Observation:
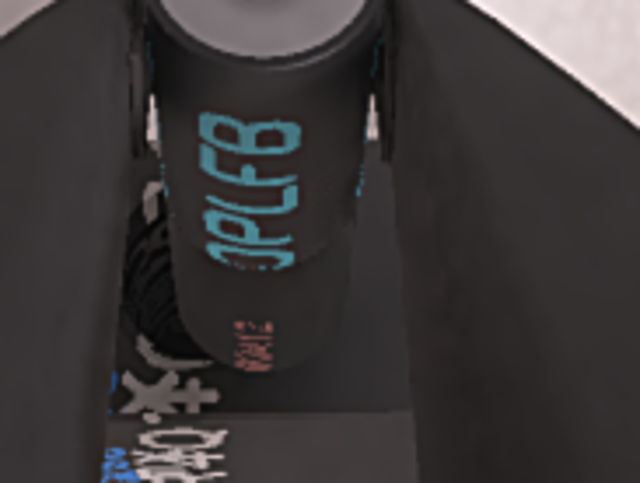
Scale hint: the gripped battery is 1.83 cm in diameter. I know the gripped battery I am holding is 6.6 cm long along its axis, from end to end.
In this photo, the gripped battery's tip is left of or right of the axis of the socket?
Right
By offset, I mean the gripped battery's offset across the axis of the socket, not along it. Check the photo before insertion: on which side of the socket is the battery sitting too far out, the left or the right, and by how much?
The right, 5.8 mm
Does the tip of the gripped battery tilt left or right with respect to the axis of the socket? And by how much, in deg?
Left, 1°
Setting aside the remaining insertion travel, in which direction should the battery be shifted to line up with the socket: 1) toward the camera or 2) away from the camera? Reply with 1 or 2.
2
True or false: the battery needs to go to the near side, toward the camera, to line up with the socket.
False
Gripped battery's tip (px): [261, 289]
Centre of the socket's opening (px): [205, 272]
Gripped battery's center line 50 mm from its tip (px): [262, 60]
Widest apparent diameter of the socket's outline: 173 px
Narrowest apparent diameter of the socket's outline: 160 px
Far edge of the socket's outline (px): [198, 194]
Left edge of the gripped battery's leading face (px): [176, 298]
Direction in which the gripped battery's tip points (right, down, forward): [-0.01, 0.52, 0.85]
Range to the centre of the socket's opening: 18.3 cm
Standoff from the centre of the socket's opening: 1.4 mm
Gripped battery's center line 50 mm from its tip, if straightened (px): [247, 60]
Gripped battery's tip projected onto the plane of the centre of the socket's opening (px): [262, 294]
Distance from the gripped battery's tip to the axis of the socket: 6.6 mm
